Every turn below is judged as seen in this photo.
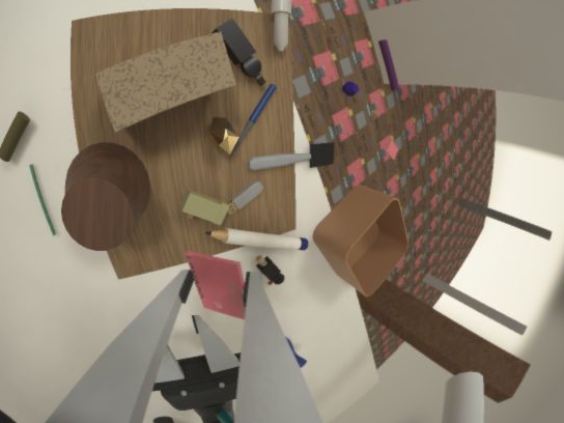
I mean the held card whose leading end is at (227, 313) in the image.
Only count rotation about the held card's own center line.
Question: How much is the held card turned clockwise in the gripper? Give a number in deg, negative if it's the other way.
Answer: +19.9

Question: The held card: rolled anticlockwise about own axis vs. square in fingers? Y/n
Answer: No
